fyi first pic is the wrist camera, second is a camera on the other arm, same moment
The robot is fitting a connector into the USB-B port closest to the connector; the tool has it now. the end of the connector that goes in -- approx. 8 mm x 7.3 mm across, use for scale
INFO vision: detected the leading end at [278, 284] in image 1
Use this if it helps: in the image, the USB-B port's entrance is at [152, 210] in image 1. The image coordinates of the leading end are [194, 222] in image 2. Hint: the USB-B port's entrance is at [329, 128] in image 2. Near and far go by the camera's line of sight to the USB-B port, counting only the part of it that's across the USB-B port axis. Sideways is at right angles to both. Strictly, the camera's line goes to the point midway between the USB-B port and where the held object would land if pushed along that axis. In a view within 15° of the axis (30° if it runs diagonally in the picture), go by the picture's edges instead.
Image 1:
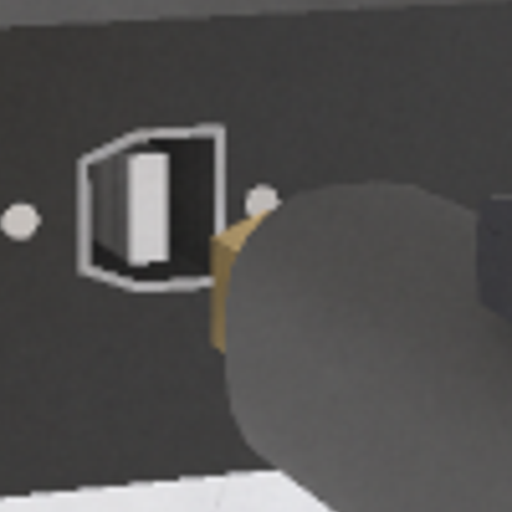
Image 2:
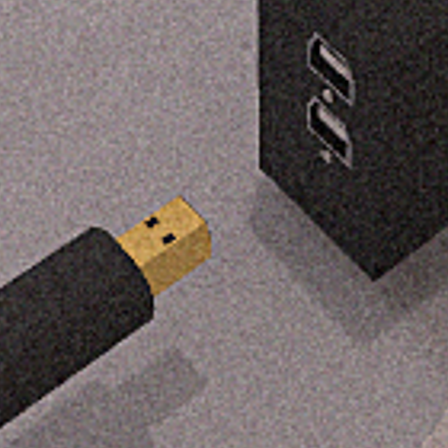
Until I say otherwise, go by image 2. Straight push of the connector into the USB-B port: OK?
Yes. It's lined up and straight, so slide it straight in.
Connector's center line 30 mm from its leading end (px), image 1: [485, 405]
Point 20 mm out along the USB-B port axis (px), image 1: [252, 269]
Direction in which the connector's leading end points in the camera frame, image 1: [-0.37, 0.00, 0.93]
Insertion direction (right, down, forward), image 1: [-0.37, 0.00, 0.93]
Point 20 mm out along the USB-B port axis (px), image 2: [220, 204]
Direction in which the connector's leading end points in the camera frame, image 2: [0.74, -0.47, 0.47]
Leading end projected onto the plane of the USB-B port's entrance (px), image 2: [328, 128]
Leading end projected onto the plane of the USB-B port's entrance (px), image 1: [152, 210]
